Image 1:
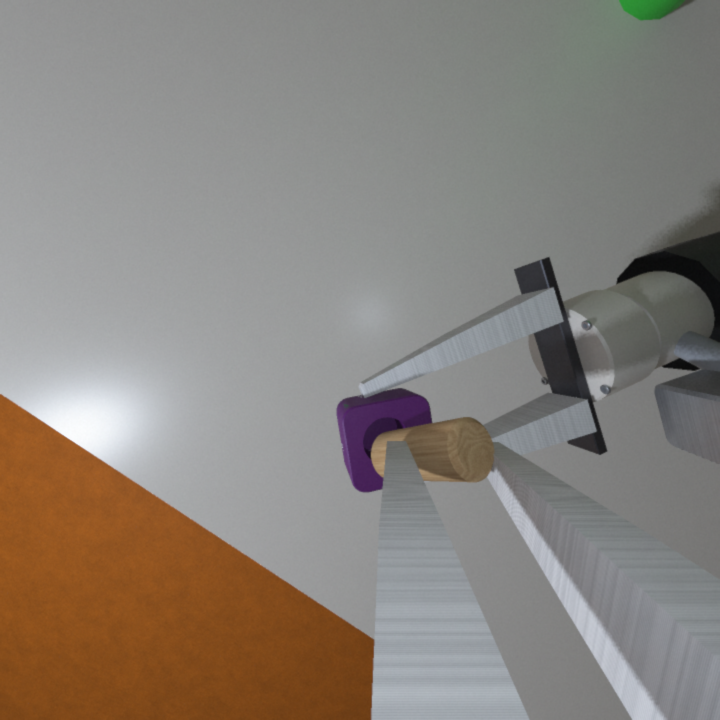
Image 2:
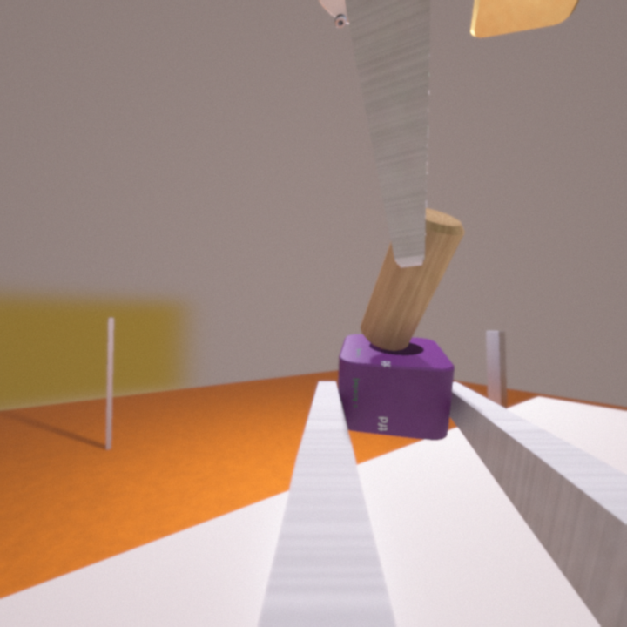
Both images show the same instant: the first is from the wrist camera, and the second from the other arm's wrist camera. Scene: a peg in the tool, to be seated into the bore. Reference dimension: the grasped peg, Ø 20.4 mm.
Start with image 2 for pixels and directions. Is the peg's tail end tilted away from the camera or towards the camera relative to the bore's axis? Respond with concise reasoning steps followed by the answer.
If it were straight, the peg would be seen about 76° from end-on
It's seen about 55° from end-on
Its tail end leans 76 - 55 = 21° towards the camera, so its leading end points away from the camera
Answer: Towards
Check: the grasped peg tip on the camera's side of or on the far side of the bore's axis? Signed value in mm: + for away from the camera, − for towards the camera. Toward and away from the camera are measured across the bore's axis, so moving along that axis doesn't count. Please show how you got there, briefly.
Image 2: leading end at (383, 336), bore at (395, 347)
Image 1: leading end at (388, 455), bore at (386, 441)
Let g be the gap along the axis, d the offset away from image 2's camera, and s the offset to the right in image 2
s ≈ -5.3 mm
In image 2 it looks 3.8 mm out along the axis: 0.96 g + 0.28 d + 0.01 s = 3.8
In image 1 it looks -3.5 mm across the axis (right is positive): -0.8 d + 0.6 s = -3.5
Solving: g = 3.9 mm, d = 0.4 mm
Answer: 0.4
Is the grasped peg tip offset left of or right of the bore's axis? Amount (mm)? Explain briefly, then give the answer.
Leading end at (383, 336), bore at (395, 347)
Gap along the axis ≈ 3.9 mm
Pushed straight in, it lands at (382, 345)
Its miss has a component of 13.4 px left
Scale that way ≈ 2.53 px/mm
Offset = 13.4 / 2.53 = 5.3 mm
Answer: Left, 5.3 mm
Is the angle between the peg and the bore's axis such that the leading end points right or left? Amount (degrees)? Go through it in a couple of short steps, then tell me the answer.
Leading end at (383, 336)
50 mm back along its center line: (434, 216)
If it were straight, that would be at (390, 208)
The difference has a component of 42.7 px right
At about 3.03 px/mm, that's 42.7 / 3.03 = 14.1 mm
Its tail end leans asin(14.1 / 50) = 16° that way, so its leading end points left
Answer: Left, 16 degrees
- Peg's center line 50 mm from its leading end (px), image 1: (475, 448)
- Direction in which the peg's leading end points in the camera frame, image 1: [-0.48, 0.28, 0.83]
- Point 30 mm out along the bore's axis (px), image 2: (400, 272)
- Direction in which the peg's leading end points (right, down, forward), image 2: [-0.19, 0.80, 0.57]
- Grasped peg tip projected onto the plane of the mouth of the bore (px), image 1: (386, 452)
